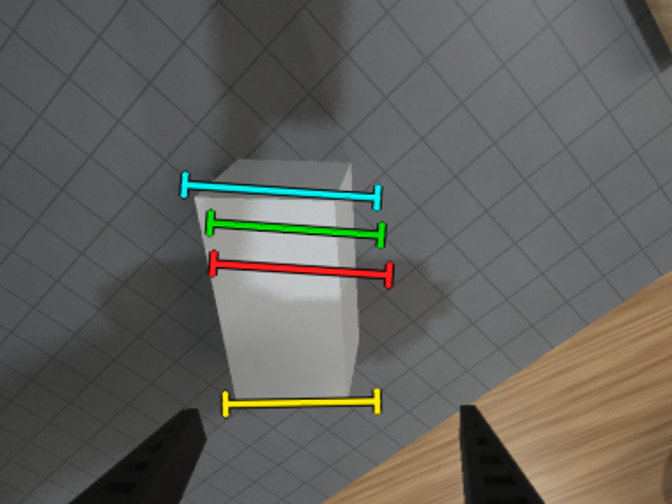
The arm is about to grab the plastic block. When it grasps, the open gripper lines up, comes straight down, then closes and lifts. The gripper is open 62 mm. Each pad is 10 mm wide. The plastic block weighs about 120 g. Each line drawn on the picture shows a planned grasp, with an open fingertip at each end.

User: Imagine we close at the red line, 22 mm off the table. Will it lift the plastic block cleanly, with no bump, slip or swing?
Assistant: Yes.
